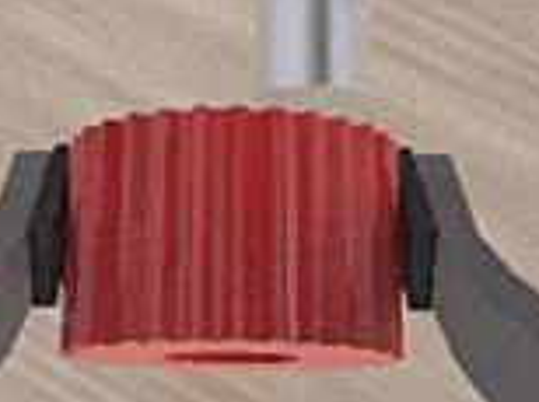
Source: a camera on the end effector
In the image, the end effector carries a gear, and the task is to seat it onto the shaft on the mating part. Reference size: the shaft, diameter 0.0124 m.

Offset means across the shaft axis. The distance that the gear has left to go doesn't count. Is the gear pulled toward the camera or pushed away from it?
pulled
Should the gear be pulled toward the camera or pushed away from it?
pushed
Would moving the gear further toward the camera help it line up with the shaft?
No
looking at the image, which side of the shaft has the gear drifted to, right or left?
left
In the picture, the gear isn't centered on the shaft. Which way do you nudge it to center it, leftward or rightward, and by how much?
Rightward, 7.9 mm
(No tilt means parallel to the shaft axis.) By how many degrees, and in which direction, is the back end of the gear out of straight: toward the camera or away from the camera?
2.7°, toward the camera
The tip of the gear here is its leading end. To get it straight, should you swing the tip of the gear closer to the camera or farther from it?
closer
